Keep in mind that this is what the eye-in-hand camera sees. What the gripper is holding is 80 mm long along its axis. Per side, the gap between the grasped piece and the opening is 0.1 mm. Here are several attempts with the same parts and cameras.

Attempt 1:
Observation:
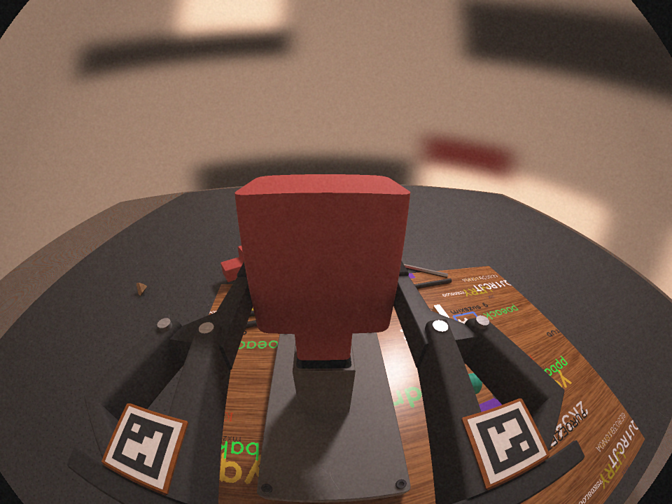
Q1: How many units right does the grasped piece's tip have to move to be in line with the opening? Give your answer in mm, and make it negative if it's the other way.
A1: 0.0
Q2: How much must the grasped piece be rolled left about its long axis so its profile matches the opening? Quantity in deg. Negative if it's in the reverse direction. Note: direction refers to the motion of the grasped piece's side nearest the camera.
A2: 0
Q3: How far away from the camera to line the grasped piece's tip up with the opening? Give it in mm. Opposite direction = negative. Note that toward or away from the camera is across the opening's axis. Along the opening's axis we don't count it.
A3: 0.0
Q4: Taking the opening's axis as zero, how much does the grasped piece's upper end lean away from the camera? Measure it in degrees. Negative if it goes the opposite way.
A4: 0
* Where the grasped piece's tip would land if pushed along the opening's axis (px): (323, 355)

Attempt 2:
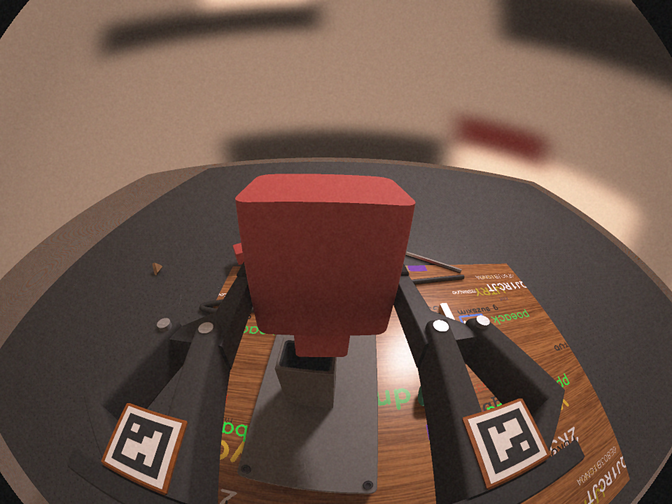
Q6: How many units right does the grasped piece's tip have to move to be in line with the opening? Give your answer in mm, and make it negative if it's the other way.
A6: -8.1
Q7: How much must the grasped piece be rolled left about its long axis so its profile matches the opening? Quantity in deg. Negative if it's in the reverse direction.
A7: 7
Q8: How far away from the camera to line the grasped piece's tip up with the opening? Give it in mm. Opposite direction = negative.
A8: -0.1
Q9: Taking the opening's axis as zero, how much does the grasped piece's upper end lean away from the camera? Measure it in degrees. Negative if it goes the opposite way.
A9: 2
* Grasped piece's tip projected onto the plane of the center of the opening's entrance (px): (321, 354)

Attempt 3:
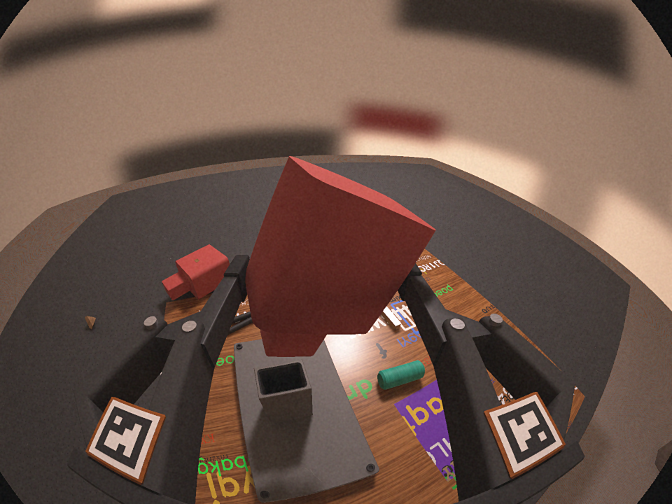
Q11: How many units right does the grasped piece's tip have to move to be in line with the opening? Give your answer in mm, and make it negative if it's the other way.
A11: -6.0
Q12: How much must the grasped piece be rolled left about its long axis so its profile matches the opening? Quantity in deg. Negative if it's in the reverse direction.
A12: 3
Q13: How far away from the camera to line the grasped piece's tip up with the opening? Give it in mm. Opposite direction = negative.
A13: -0.9
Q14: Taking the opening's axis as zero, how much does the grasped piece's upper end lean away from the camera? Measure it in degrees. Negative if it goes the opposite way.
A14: 2
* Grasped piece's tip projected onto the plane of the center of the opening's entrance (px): (291, 375)

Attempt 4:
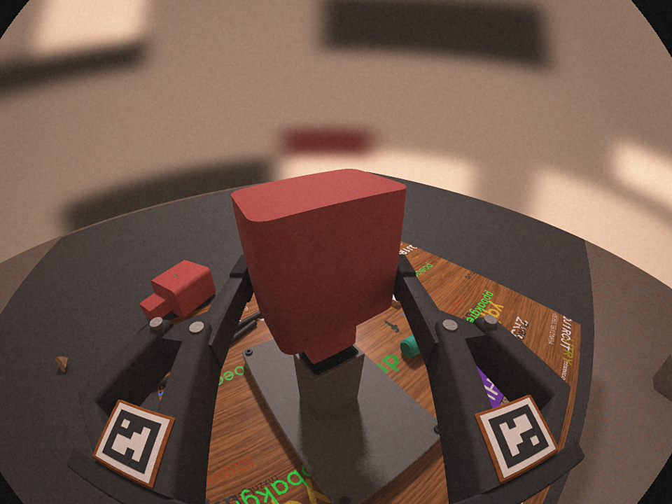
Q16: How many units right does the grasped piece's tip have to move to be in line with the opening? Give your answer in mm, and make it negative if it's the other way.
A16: 0.8
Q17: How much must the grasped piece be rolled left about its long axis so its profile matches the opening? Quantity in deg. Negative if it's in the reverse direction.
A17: -3
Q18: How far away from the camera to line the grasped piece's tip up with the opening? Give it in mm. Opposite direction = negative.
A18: -2.9
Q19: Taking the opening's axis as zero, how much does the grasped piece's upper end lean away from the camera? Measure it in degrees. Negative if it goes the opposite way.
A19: -5
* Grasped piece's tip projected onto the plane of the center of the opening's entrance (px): (327, 349)

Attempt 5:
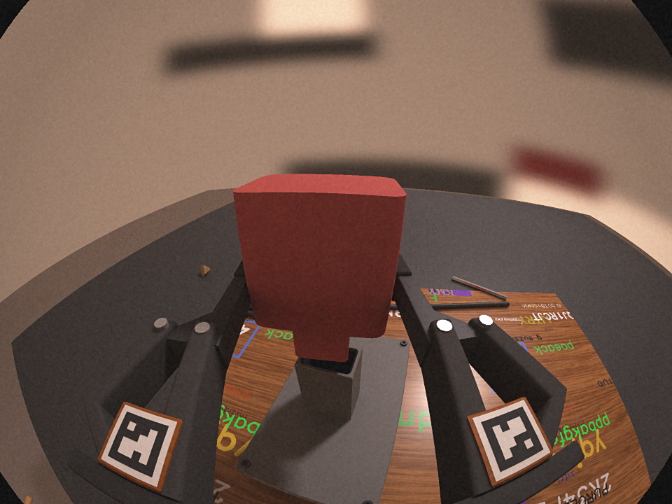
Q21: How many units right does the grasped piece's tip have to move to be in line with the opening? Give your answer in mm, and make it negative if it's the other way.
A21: 2.7
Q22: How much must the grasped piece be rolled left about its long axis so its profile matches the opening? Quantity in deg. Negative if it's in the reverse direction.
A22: 12
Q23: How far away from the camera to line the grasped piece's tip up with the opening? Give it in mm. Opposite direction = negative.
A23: 0.8
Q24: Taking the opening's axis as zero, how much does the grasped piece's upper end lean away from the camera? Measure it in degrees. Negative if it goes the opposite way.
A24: -1
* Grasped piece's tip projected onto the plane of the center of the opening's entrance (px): (324, 357)

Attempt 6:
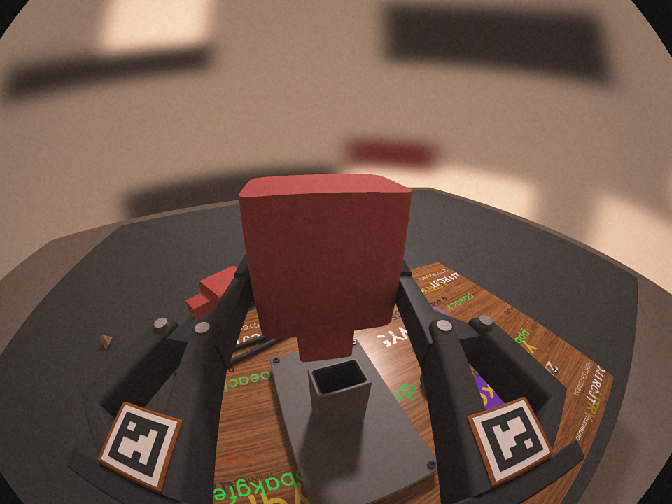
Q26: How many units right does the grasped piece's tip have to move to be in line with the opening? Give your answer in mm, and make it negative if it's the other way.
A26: 8.0
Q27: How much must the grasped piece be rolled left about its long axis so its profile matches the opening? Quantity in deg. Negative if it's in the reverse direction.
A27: -9
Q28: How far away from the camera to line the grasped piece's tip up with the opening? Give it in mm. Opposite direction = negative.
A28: -0.5
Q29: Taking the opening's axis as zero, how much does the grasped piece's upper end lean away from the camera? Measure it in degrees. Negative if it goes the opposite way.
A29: -2
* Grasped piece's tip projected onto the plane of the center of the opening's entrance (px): (324, 375)

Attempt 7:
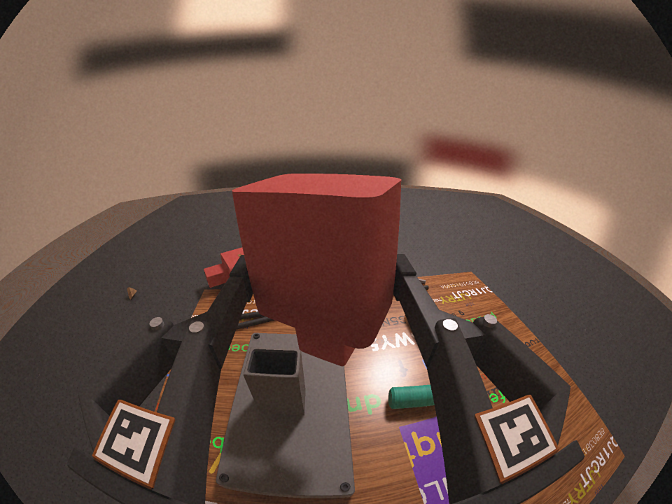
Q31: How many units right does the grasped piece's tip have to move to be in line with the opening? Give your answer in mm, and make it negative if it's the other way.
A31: -30.2
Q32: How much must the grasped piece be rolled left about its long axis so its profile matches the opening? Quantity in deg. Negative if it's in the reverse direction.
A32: -29
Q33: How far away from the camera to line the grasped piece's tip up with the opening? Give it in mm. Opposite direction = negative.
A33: 9.1
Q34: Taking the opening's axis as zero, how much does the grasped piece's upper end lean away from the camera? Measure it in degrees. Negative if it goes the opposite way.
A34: 1
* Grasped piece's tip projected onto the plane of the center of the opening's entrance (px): (328, 368)

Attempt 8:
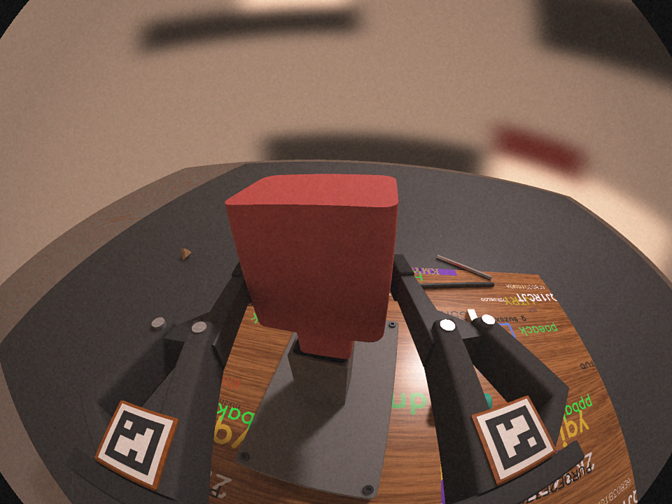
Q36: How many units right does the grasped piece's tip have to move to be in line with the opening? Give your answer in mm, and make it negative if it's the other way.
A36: -3.1
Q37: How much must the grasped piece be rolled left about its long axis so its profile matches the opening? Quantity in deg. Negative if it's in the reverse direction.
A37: 1
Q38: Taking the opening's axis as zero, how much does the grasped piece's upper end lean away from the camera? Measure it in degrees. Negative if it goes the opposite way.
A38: 1
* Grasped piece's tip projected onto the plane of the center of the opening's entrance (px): (328, 345)
